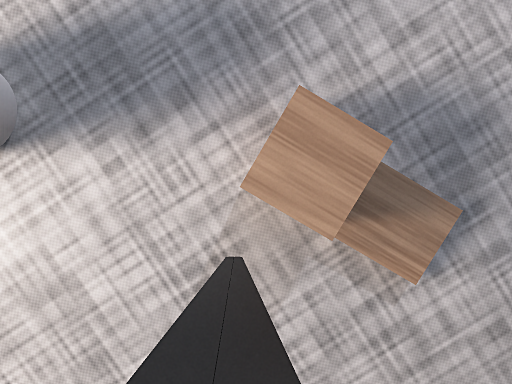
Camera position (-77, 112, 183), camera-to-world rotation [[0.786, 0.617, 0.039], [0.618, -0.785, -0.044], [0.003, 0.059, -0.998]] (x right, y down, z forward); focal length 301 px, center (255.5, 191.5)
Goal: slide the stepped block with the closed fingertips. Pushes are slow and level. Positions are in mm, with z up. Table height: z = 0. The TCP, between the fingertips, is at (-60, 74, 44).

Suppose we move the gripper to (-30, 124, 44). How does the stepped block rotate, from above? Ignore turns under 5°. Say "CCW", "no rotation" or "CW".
CCW

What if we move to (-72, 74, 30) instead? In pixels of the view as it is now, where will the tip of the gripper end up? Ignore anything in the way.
(217, 238)

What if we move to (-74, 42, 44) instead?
(168, 295)
